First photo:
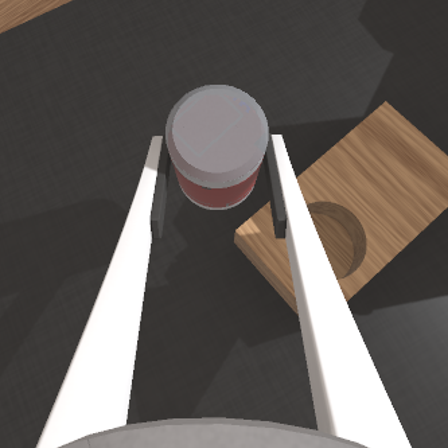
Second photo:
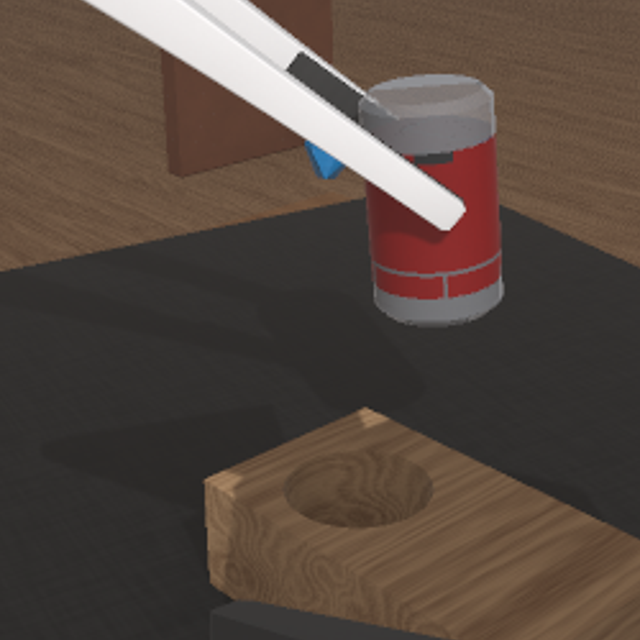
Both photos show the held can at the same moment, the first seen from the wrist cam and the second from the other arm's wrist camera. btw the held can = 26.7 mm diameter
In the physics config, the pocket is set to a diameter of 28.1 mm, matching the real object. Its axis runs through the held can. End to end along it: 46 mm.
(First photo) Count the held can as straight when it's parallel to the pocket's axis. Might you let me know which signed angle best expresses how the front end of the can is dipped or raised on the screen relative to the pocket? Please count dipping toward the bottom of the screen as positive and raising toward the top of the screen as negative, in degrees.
-4°

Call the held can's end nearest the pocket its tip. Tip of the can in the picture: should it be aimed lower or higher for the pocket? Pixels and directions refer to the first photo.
lower

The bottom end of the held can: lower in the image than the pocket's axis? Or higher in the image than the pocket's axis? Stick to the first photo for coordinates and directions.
higher

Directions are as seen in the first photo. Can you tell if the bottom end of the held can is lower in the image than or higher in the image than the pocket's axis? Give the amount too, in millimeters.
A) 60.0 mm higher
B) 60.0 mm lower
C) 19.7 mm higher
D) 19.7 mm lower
C

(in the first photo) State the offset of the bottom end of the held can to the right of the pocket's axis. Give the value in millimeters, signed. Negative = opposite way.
-38.2

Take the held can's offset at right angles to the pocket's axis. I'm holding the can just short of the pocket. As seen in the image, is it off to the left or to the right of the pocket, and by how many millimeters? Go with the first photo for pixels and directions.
To the left, 38.2 mm
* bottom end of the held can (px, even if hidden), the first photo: [216, 172]
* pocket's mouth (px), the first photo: [326, 239]
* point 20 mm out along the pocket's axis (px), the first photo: [338, 228]
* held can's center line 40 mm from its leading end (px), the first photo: [216, 136]
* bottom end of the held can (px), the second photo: [438, 303]
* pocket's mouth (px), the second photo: [358, 487]
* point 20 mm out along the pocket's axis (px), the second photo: [357, 391]
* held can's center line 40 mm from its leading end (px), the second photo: [426, 119]
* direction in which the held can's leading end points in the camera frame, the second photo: [0.09, 0.93, 0.36]
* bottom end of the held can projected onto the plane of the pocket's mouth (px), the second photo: [437, 391]
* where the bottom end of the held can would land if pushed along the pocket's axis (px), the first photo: [216, 188]

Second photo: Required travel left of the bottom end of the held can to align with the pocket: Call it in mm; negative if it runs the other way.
+15.9

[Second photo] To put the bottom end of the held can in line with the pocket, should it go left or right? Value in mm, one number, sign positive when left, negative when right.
+15.9
